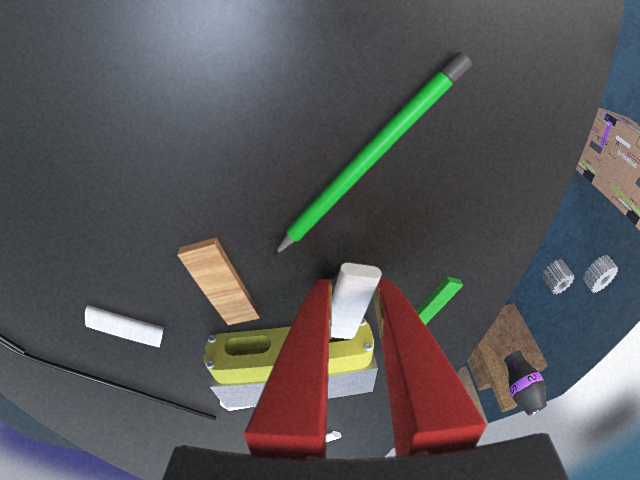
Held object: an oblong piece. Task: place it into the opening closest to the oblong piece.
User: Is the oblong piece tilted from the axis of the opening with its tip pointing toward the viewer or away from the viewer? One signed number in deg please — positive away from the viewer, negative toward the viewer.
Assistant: -1.1

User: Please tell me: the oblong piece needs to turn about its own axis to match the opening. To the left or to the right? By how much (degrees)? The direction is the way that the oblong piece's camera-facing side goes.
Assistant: 8.9 degrees right

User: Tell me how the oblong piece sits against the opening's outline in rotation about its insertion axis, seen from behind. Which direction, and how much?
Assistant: Clockwise, 8.9 degrees

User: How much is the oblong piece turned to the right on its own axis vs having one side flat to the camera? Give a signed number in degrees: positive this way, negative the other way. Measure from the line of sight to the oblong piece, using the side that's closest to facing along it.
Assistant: 17.5

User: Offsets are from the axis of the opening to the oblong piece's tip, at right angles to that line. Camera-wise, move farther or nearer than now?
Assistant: Farther

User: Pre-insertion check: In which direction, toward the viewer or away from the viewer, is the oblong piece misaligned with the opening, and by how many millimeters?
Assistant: Toward the viewer, 3.6 mm

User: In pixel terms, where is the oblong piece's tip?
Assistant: (338,332)

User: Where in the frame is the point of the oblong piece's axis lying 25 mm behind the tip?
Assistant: (346,311)

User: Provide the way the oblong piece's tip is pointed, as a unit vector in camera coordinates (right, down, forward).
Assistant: [-0.17, 0.75, 0.64]

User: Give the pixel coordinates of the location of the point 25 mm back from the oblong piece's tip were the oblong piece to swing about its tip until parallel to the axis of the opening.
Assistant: (338,311)

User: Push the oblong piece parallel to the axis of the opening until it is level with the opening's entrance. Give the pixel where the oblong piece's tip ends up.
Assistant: (338,339)
